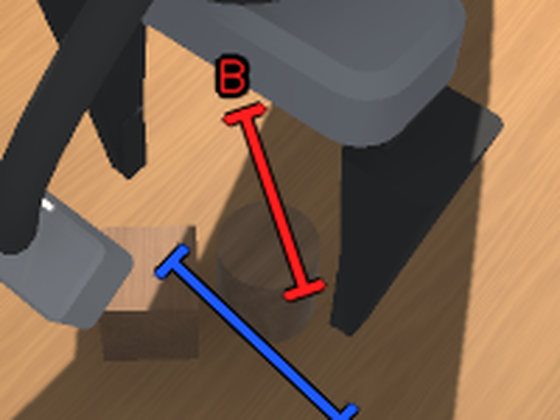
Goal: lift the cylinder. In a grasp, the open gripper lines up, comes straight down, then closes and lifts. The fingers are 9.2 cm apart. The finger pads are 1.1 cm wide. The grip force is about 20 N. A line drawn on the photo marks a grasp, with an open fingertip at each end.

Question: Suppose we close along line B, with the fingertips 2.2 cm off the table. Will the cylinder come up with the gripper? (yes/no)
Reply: no
